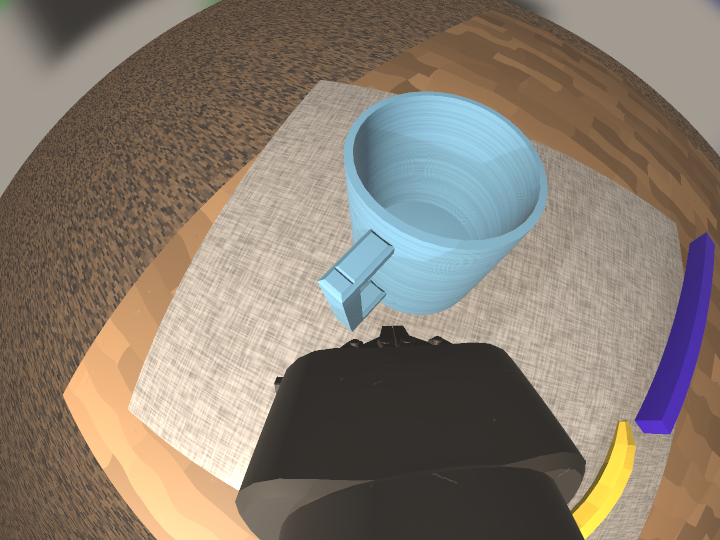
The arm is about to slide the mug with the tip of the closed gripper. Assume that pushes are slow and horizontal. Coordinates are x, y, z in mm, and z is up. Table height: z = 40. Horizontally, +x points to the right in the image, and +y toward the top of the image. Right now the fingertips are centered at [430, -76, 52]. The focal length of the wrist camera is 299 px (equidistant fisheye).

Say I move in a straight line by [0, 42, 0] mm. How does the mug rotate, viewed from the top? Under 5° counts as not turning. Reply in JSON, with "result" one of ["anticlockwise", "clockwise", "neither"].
{"result": "clockwise"}
